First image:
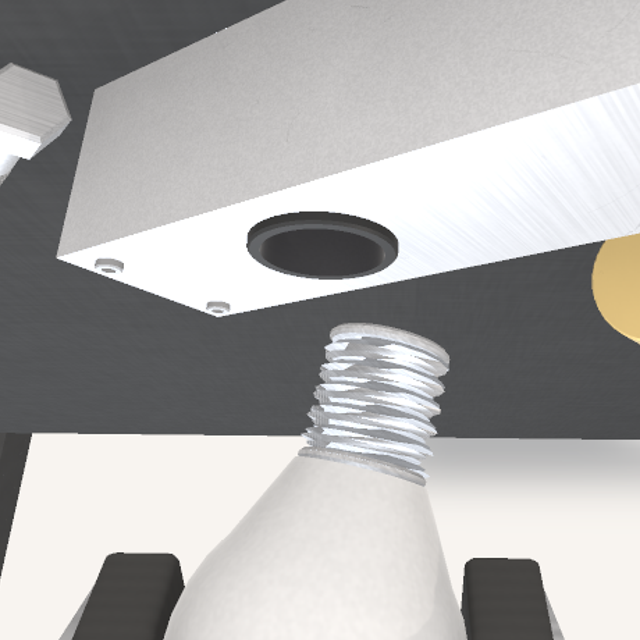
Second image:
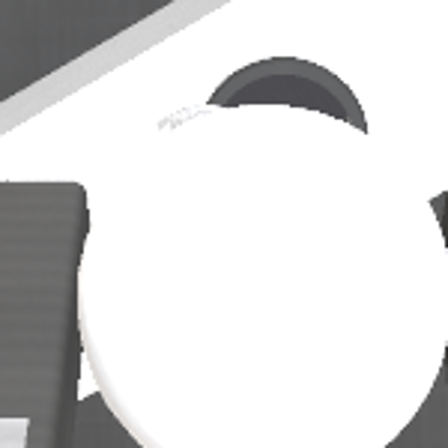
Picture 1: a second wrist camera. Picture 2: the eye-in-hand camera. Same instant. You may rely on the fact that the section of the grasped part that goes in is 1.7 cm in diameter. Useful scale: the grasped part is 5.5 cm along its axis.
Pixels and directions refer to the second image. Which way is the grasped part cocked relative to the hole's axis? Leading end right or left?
Left
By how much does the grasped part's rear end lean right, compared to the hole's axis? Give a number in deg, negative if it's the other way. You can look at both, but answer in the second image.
+12.0
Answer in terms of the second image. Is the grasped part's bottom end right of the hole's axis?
No
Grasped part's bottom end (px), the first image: [390, 343]
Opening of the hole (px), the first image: [322, 254]
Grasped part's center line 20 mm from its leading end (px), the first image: [354, 499]
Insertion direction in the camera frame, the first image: [0.01, -0.91, 0.42]
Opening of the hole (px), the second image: [283, 144]
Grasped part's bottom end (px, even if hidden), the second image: [199, 173]
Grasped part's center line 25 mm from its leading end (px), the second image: [239, 246]
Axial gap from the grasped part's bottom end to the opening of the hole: 12.8 mm
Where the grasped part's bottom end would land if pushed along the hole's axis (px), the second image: [204, 143]
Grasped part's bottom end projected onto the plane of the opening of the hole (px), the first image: [391, 255]
